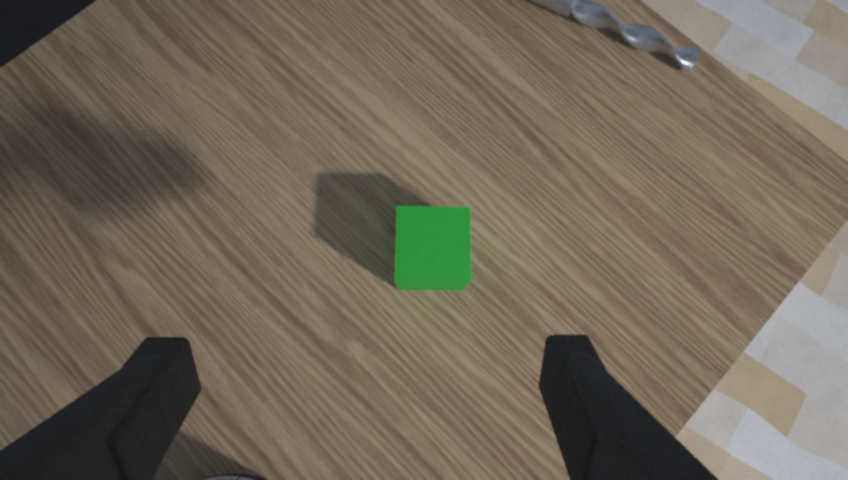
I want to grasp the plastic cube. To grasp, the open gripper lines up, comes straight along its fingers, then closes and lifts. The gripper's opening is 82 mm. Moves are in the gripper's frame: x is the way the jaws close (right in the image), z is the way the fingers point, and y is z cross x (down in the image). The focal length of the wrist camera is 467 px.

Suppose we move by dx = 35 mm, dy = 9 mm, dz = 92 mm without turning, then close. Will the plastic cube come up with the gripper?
Yes.

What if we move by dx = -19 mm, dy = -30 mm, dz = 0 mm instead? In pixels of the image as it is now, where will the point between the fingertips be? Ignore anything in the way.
[274, 252]

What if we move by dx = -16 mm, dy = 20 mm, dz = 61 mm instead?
[343, 295]

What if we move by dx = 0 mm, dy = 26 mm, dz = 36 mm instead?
[382, 351]

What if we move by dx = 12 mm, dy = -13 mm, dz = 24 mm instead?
[420, 266]

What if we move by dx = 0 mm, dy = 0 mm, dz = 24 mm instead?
[377, 306]

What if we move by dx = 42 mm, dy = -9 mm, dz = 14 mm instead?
[534, 298]

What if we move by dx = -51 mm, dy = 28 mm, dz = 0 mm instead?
[178, 447]
